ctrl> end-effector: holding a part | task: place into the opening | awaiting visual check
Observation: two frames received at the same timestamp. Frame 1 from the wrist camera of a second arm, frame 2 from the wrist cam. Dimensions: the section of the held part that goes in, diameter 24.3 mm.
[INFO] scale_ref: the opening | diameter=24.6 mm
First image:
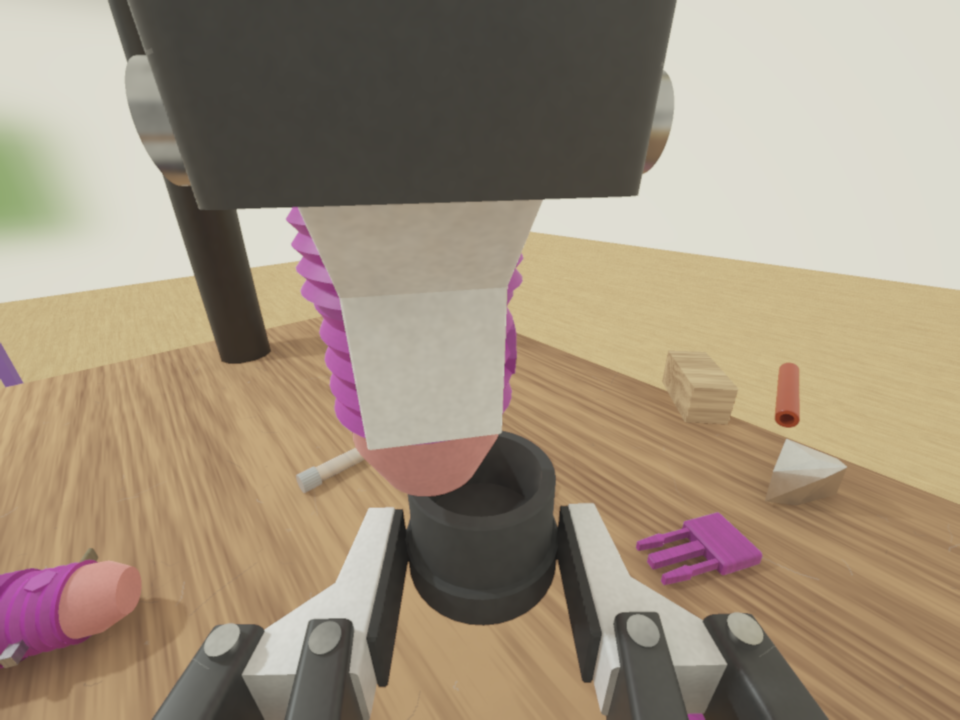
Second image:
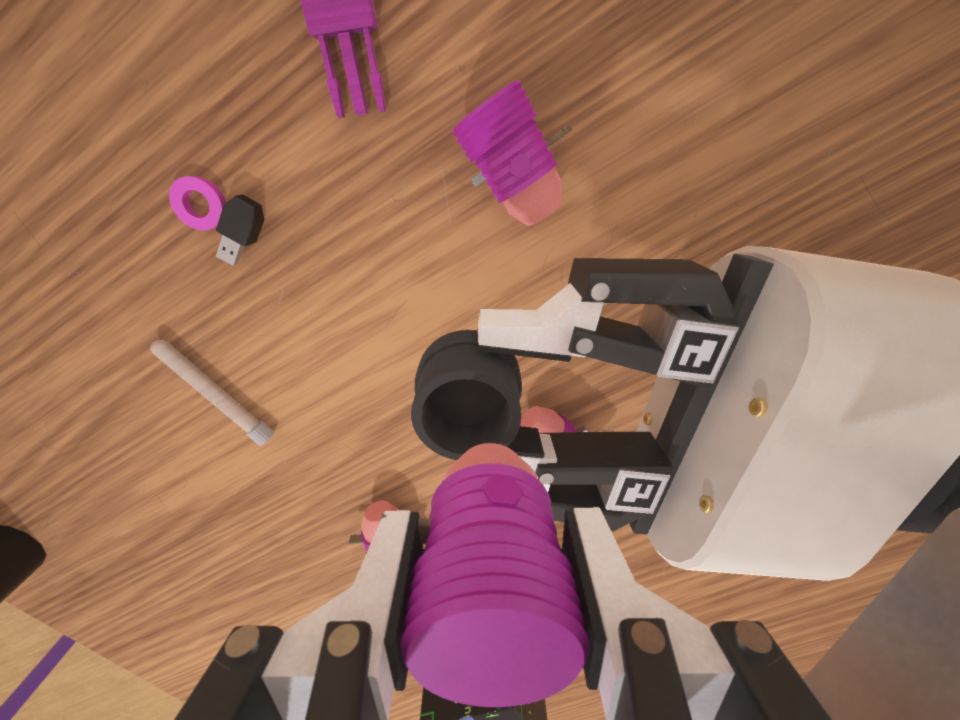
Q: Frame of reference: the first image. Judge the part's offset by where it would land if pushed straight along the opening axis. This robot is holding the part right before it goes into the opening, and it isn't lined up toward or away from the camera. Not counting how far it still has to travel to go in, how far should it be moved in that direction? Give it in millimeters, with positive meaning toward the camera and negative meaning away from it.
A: -7.1 mm
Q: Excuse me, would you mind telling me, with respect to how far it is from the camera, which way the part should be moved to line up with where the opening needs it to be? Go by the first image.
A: Farther from the camera
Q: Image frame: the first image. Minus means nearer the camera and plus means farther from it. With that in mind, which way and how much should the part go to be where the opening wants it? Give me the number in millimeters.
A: +7.1 mm
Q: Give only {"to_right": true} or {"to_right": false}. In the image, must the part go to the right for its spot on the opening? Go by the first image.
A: {"to_right": true}
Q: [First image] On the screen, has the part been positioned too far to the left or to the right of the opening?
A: It has been positioned too far to the left.
